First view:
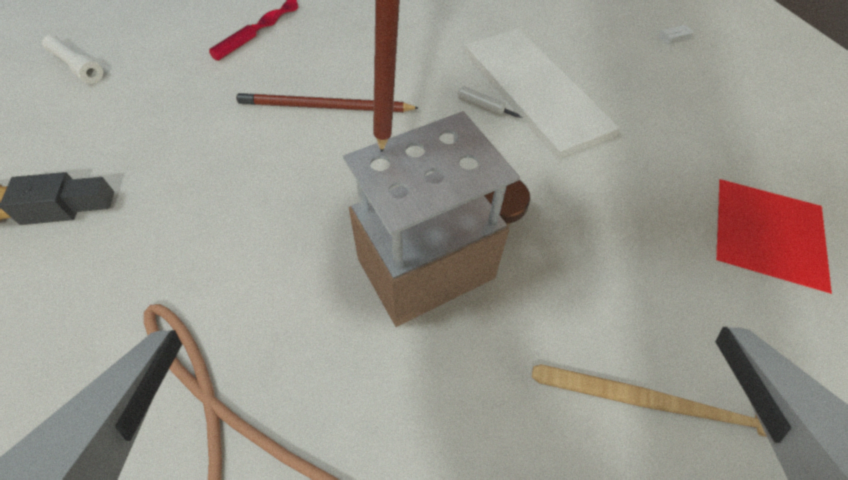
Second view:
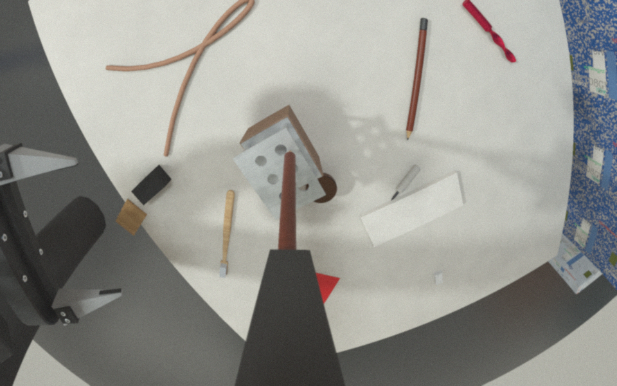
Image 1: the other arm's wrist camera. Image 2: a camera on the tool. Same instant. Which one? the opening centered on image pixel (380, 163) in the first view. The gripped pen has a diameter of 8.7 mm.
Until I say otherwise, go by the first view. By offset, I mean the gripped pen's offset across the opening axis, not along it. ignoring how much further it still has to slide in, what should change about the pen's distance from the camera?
make it closer

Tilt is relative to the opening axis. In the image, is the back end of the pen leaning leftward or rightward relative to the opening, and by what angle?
Rightward, 5°

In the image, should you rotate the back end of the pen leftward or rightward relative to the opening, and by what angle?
Leftward, 5°

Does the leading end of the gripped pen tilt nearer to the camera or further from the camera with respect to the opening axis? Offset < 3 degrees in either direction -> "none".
none

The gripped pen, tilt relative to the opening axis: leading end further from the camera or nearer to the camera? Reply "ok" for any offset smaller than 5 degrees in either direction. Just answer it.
ok
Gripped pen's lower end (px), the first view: (381, 151)
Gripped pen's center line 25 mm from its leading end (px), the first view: (383, 111)
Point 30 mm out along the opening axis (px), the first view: (376, 113)
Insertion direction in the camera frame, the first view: [-0.02, 0.55, 0.83]
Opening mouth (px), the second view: (280, 150)
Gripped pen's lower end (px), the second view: (290, 150)
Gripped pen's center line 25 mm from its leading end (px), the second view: (289, 164)
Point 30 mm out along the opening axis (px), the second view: (278, 164)
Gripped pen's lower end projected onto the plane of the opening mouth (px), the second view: (290, 150)
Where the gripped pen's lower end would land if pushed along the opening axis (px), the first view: (381, 151)
